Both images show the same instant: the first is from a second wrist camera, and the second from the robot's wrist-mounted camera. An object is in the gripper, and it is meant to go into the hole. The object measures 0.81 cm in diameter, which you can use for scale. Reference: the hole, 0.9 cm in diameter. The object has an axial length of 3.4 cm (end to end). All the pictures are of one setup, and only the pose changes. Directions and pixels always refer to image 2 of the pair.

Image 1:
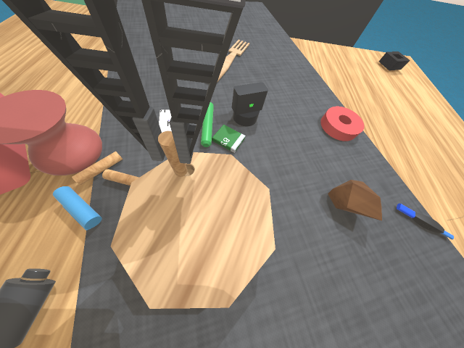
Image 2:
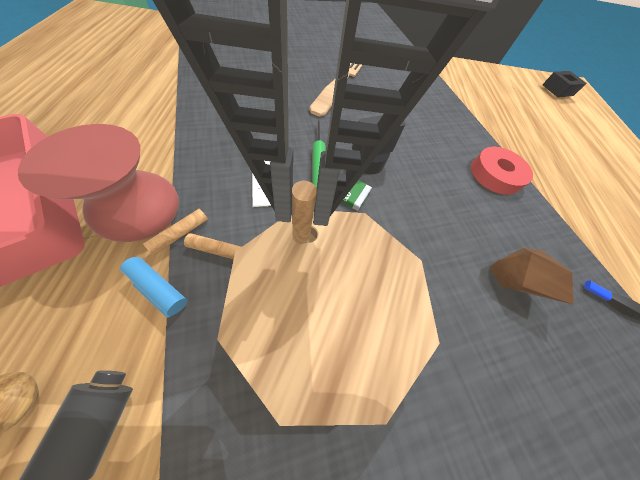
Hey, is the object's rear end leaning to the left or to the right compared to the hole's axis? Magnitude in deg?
1° right
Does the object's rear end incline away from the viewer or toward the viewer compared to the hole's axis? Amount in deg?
3° toward
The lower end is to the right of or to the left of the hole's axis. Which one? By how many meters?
0.0032 m left
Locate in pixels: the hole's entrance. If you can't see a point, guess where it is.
(308, 233)
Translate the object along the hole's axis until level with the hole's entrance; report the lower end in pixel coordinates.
(301, 238)

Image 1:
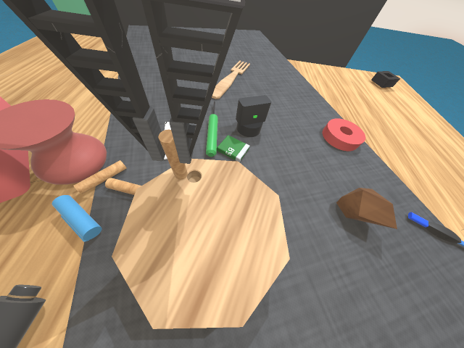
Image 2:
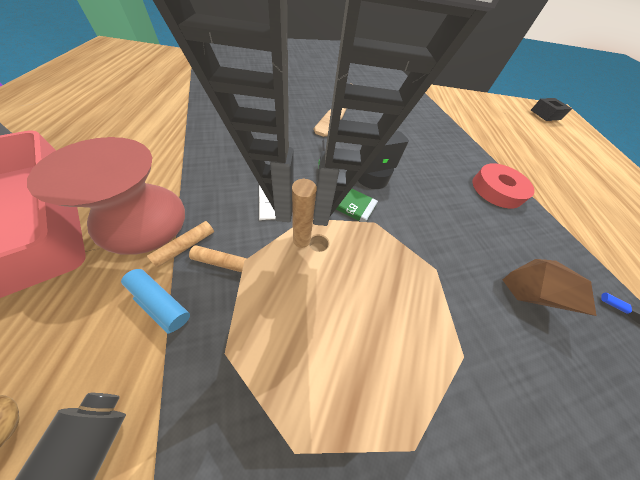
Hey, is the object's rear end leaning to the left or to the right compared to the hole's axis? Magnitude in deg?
0°
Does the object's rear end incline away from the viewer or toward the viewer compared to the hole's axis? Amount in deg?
3° toward
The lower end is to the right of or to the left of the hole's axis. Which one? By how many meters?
0.0081 m left
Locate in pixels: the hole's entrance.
(318, 242)
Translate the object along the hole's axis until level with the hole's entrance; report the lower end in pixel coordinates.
(301, 241)

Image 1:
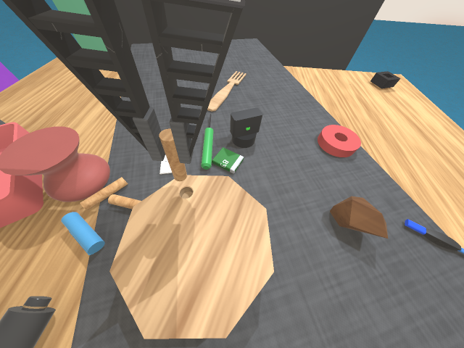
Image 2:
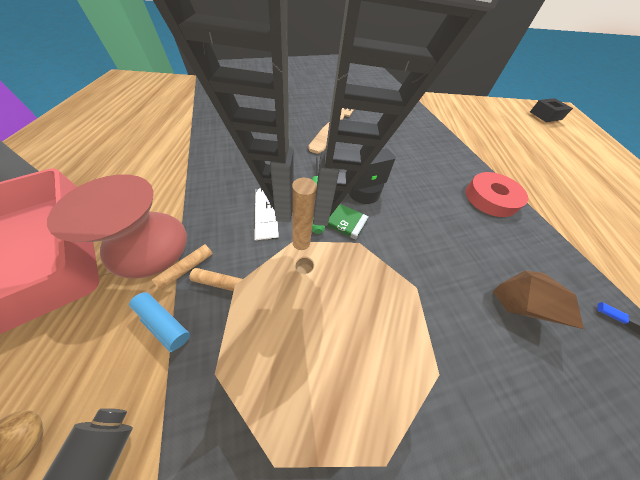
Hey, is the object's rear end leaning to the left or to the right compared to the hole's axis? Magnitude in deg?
4° right
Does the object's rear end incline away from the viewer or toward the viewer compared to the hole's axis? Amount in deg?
0°
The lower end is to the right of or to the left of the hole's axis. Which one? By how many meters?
0.0010 m left
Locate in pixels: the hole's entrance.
(304, 265)
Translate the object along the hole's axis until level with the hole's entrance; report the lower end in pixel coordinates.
(302, 258)

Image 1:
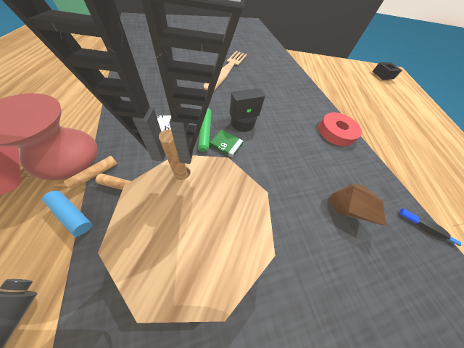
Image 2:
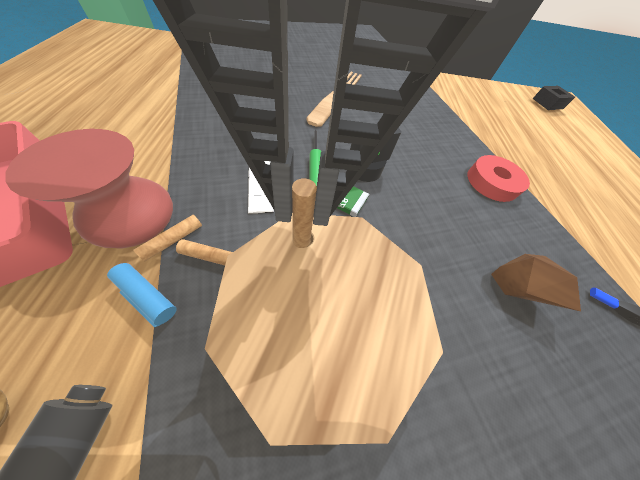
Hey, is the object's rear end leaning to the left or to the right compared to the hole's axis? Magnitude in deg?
0°
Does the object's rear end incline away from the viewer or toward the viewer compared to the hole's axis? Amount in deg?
0°
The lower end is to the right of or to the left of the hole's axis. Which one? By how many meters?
0.0009 m left
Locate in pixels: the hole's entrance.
(303, 238)
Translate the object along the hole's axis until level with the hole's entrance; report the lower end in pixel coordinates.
(301, 240)
